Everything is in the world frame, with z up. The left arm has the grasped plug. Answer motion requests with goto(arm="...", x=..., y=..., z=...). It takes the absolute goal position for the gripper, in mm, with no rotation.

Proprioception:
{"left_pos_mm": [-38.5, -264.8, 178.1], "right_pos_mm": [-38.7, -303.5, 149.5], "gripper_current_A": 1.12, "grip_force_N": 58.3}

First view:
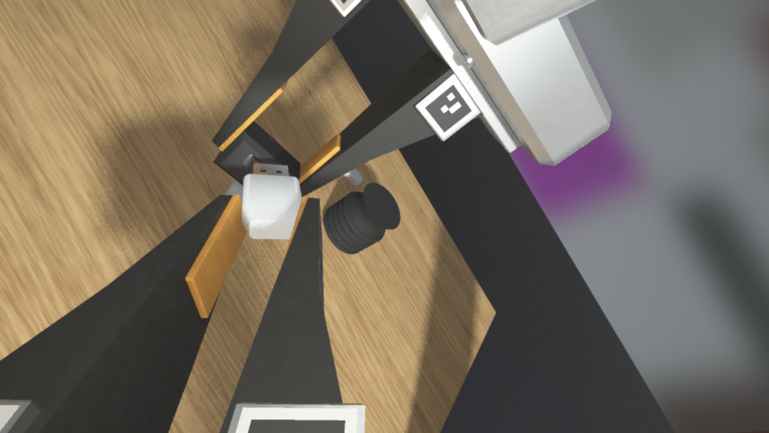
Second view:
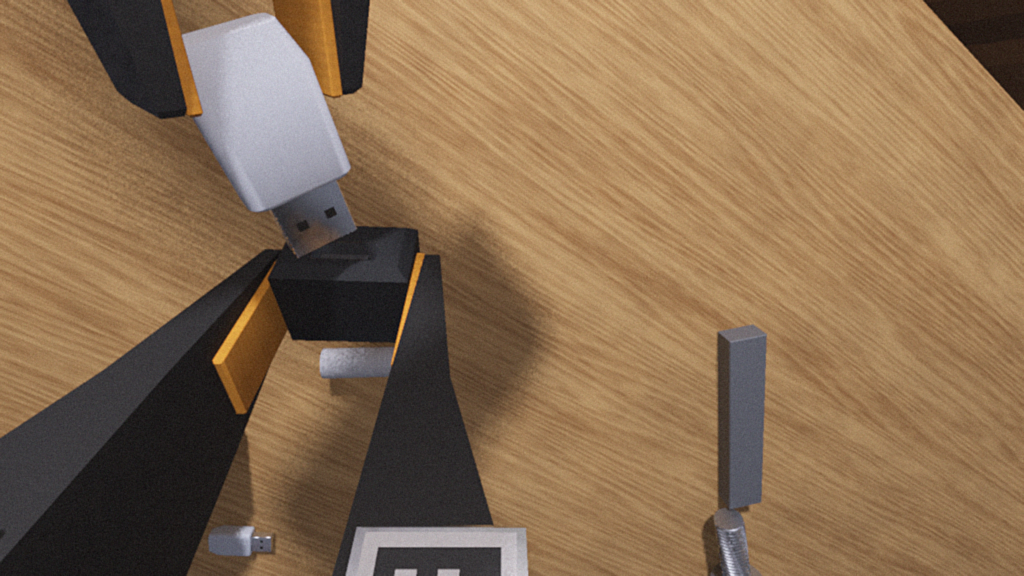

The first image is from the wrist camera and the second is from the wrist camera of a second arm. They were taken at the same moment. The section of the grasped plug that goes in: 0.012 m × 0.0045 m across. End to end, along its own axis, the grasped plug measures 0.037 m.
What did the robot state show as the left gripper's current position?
[-38.5, -264.8, 178.1]

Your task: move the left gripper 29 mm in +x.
goto(arm="left", x=-9.5, y=-264.8, z=178.1)
